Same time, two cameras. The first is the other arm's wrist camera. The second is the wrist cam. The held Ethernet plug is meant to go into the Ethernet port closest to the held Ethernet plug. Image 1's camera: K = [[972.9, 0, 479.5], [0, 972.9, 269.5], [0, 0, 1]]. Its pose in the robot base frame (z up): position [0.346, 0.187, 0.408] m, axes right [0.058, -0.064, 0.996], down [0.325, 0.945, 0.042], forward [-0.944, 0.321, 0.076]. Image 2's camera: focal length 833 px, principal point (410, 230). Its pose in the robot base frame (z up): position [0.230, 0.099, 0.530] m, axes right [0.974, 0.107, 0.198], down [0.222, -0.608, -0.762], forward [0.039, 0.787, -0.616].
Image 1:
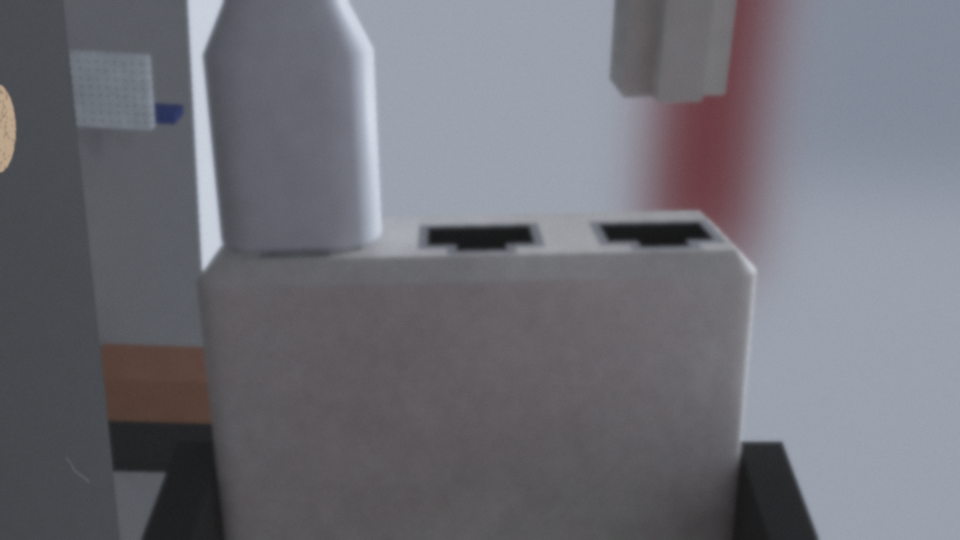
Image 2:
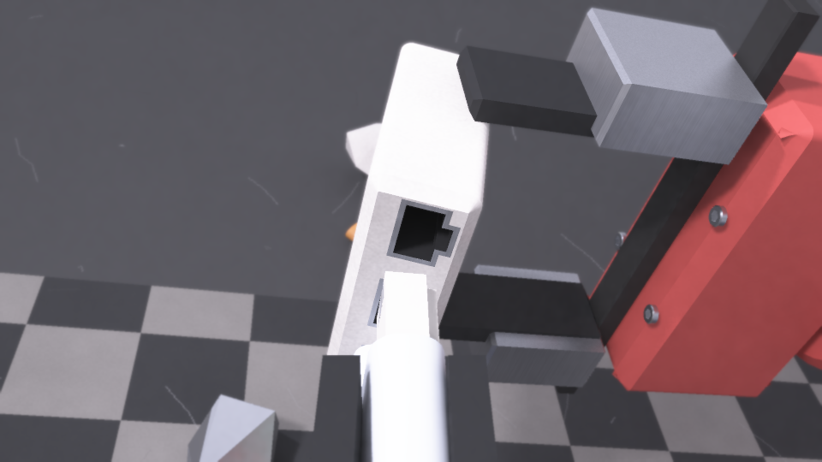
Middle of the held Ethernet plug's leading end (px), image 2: (400, 295)
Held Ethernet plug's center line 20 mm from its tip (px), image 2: (402, 395)
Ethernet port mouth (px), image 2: (418, 233)
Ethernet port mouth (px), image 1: (655, 232)
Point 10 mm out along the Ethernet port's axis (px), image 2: (412, 272)
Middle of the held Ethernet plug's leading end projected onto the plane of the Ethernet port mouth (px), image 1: (658, 228)
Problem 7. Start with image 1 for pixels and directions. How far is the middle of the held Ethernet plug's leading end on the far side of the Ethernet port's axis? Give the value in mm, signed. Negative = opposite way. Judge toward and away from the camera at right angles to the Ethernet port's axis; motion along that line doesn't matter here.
1.4
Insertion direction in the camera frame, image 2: [0.12, -0.66, 0.74]
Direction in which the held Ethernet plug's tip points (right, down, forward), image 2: [-0.02, -0.69, 0.73]
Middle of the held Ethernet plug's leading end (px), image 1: (665, 88)
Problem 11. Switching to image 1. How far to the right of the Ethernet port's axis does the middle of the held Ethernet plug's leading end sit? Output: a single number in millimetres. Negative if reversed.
0.4
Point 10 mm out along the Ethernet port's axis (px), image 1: (659, 148)
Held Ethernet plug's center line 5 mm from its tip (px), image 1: (670, 44)
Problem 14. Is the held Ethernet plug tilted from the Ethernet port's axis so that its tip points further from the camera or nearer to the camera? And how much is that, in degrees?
Further, 8°
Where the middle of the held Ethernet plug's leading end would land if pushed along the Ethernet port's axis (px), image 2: (412, 229)
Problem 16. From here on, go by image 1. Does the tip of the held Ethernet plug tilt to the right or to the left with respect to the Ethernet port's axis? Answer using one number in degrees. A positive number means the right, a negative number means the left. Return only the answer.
-2
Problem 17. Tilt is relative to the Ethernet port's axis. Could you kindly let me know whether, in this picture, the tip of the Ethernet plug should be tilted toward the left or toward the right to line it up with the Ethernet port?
The tip should be tilted toward the right.
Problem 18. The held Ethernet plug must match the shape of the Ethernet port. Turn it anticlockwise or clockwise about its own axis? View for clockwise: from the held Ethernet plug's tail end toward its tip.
Clockwise
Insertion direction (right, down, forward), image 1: [0.01, 0.95, 0.33]
